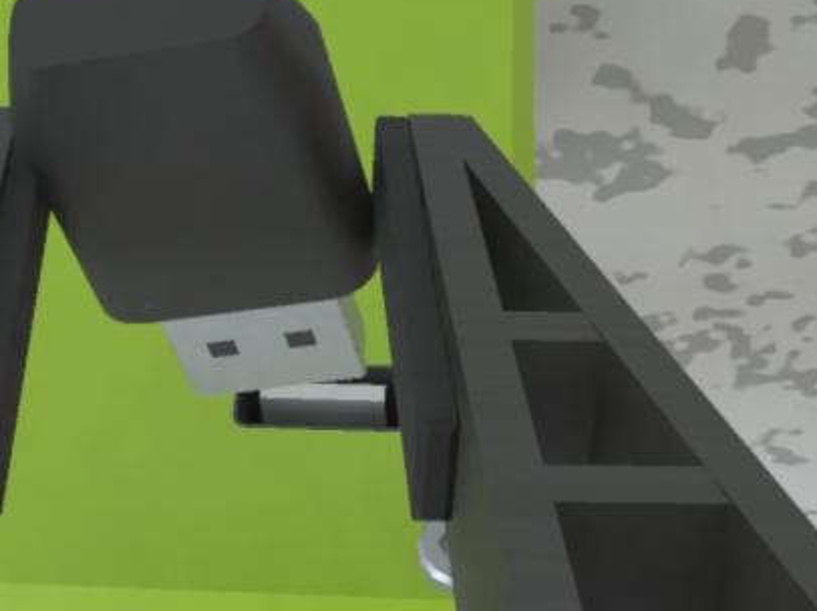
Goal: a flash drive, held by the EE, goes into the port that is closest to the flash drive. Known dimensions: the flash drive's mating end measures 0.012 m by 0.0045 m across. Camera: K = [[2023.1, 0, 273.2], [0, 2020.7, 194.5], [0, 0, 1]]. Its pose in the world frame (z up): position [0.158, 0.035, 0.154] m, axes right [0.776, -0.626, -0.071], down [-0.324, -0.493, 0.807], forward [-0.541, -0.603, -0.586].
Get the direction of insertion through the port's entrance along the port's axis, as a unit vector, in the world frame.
[-0.58, -0.82, 0.00]
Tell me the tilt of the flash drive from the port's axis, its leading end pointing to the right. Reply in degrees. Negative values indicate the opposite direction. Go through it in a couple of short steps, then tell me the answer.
Leading end at (280, 361)
30 mm back along its center line: (166, 82)
If it were straight, that would be at (248, 86)
The difference has a component of 82.0 px to the left
At about 17.45 px/mm, that's 82.0 / 17.45 = 4.7 mm
Its tail end leans asin(4.7 / 30) = 9° that way, so its leading end points to the right
Final answer: 9
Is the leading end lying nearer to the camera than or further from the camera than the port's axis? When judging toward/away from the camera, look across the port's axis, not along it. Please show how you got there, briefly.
Leading end at (280, 361), port at (321, 396)
Gap along the axis ≈ 15.3 mm
Pushed straight in, it lands at (292, 467)
Its miss has a component of 68.3 px nearer to the camera
Scale that way ≈ 11.52 px/mm
Offset = 68.3 / 11.52 = 5.9 mm
Final answer: Nearer
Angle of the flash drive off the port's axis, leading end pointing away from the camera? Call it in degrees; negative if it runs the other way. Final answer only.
-2
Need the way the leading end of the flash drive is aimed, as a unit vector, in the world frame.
[-0.44, -0.90, 0.02]
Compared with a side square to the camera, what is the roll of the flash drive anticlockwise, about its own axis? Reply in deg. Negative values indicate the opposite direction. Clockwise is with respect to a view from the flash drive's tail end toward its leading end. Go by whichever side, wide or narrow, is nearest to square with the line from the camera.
-18
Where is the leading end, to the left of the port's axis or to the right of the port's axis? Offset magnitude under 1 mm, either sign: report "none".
Left
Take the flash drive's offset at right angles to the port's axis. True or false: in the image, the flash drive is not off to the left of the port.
False
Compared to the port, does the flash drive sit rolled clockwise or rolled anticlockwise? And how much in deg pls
Anticlockwise, 4°
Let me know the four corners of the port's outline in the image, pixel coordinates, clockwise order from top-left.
(241, 364), (405, 369), (403, 428), (235, 423)
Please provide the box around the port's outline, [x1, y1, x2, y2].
[235, 364, 405, 428]
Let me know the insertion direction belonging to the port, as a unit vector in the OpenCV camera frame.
[0.06, 0.59, 0.80]
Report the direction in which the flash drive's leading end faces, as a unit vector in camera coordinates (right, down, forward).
[0.22, 0.60, 0.77]
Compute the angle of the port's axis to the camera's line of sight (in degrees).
31°
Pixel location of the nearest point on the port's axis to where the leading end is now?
(311, 286)
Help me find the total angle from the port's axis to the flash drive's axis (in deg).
9°
